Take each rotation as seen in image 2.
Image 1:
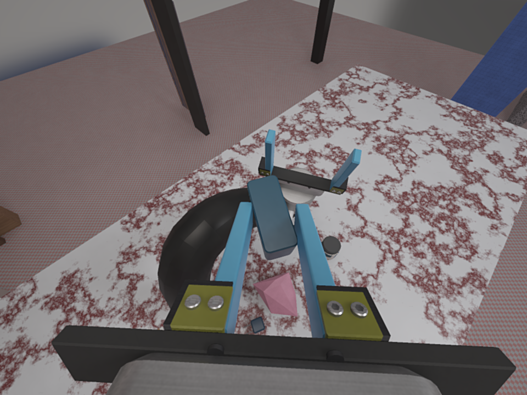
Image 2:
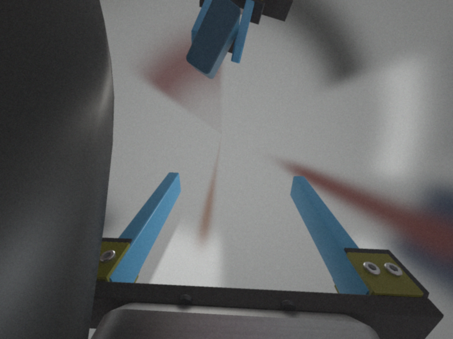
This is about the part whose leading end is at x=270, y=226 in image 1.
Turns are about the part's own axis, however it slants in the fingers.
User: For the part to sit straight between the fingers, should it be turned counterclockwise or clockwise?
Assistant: counterclockwise
